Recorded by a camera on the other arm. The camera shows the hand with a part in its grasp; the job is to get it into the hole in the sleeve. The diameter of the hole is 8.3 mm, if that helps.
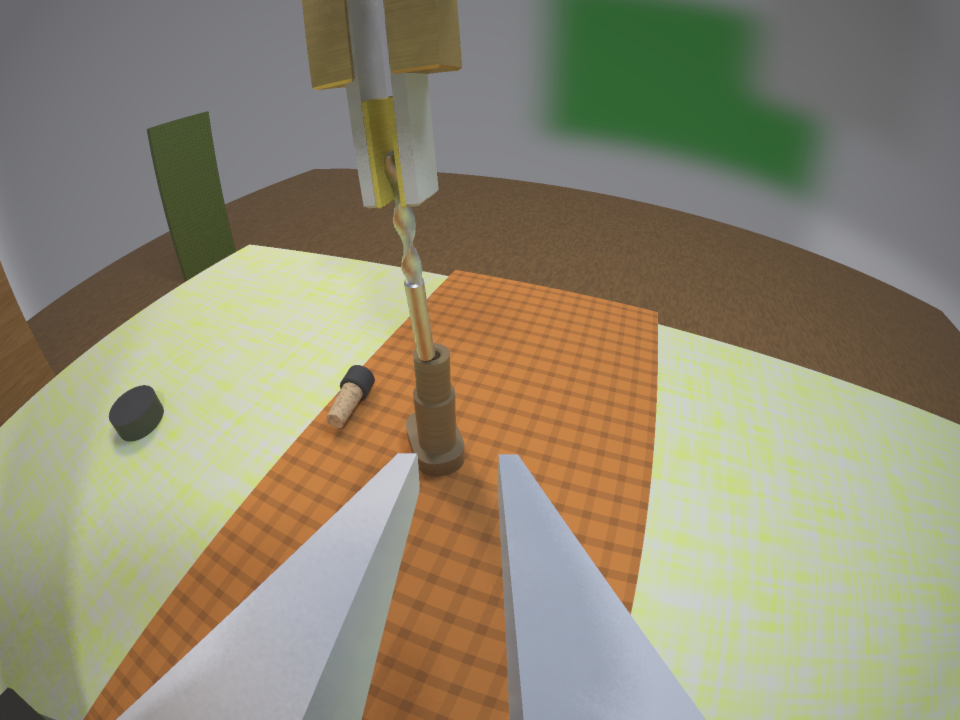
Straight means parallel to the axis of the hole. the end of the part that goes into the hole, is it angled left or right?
right
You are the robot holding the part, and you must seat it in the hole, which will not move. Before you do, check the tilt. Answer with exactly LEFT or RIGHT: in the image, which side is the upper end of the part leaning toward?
LEFT
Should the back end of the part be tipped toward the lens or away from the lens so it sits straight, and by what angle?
Away from the lens, 9°
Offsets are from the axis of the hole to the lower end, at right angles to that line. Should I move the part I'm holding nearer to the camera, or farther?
I should move it farther.
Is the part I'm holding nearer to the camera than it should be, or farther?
It's nearer than it should be.
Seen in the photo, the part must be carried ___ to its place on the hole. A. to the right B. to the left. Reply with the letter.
A
